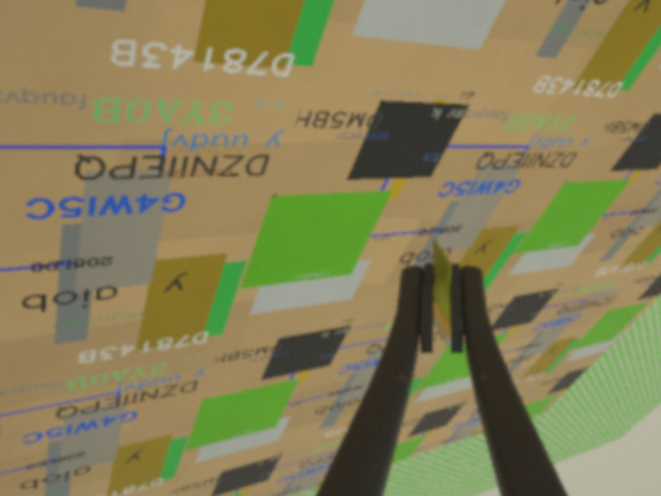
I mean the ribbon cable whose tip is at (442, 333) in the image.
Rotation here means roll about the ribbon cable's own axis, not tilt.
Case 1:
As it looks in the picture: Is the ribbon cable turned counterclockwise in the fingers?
Yes

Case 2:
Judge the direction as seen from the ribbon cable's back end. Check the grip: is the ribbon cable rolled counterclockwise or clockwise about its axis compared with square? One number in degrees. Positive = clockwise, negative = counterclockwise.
-27

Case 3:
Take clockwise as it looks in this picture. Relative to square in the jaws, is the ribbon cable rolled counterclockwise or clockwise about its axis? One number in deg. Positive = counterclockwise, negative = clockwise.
27
